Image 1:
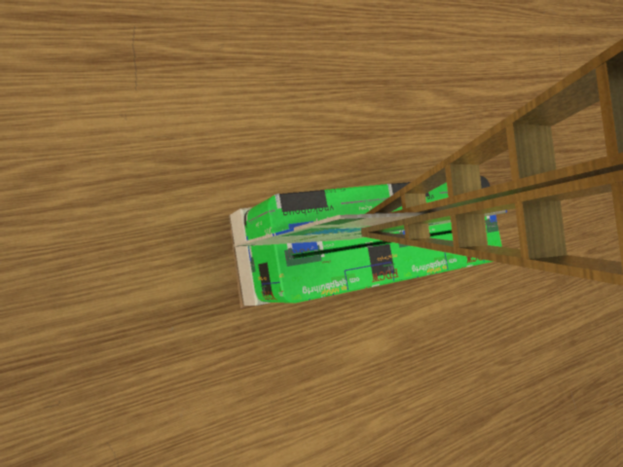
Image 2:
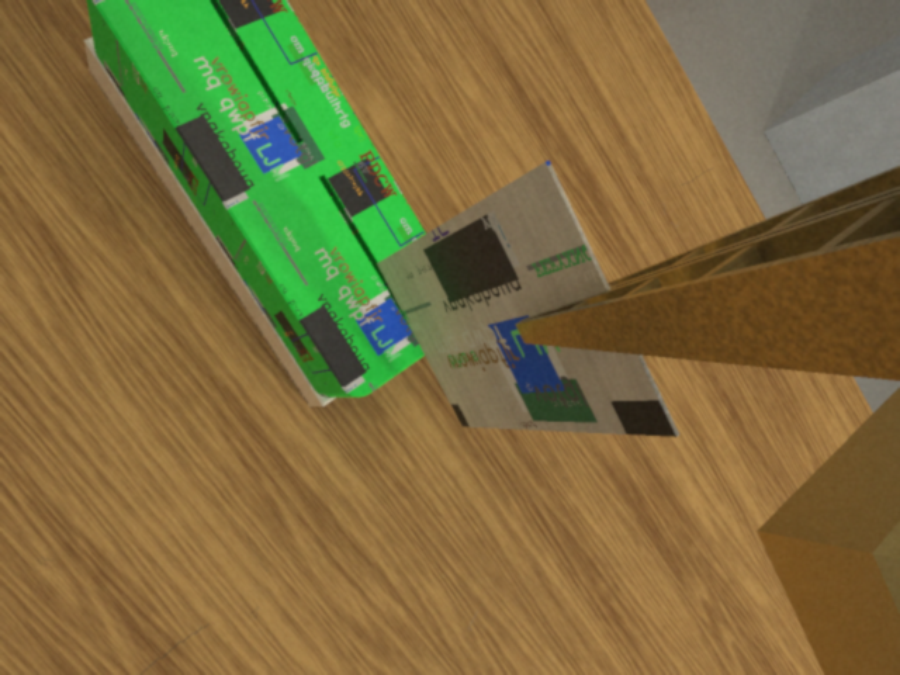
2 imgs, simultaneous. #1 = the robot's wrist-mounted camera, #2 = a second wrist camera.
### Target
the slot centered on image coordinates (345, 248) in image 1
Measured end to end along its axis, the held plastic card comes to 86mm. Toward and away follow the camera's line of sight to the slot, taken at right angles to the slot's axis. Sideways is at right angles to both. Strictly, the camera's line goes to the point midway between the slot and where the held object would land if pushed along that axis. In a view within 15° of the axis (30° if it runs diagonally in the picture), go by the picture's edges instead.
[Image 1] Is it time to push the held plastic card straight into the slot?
Not yet. Twist the held plastic card 4.3° anticlockwise, as seen from its back end. Move the held plastic card 7.9 mm toward the bottom of the picture and 29.7 mm away from the viewer. Then slide it straight in.
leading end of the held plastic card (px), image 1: [296, 241]
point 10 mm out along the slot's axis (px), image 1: [356, 246]
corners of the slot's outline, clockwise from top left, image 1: [293, 254], [390, 239], [391, 242], [294, 258]
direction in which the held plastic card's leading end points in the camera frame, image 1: [-0.43, 0.10, 0.90]
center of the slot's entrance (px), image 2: [369, 255]
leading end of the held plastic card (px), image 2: [421, 345]
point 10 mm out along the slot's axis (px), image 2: [380, 248]
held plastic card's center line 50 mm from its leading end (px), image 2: [509, 325]
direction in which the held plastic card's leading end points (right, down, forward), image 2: [-0.43, 0.10, 0.90]
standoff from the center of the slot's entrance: 11.9 mm
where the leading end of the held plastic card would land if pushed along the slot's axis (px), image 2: [406, 348]
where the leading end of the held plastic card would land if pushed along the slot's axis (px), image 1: [285, 244]
